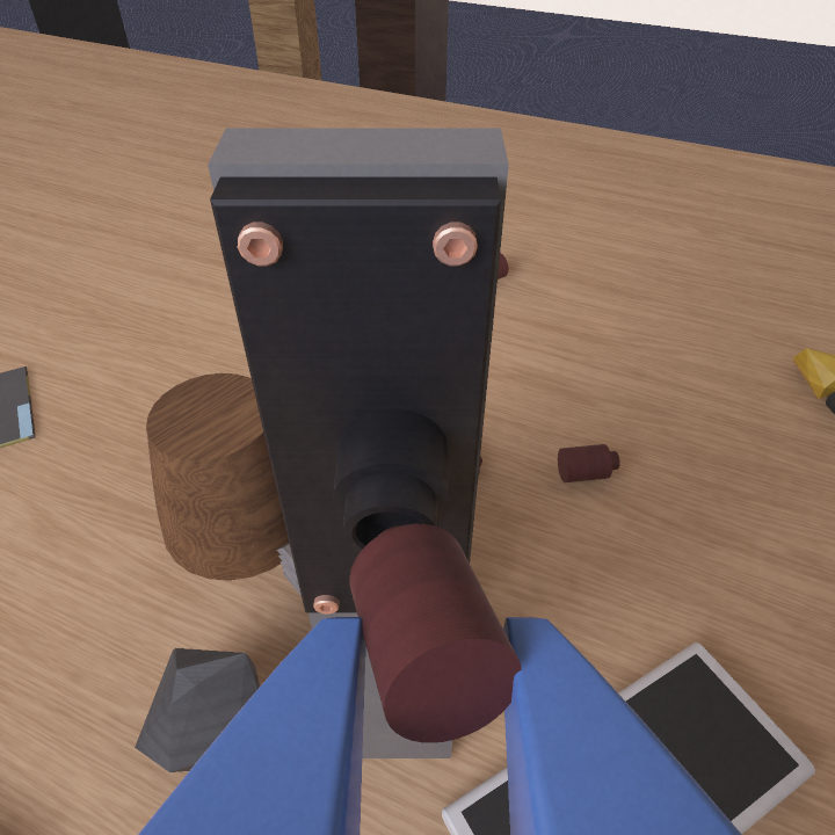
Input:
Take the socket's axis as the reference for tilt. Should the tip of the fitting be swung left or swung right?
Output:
It should be swung right.
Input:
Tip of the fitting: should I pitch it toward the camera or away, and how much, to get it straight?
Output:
Toward, 17°
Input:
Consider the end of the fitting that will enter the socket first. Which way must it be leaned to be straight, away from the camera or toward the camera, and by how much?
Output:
Toward the camera, 17°
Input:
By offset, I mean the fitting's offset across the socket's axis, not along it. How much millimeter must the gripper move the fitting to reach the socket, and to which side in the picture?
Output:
1 mm to the left
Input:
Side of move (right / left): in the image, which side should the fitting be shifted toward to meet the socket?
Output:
Left
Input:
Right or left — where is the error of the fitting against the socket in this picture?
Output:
Right
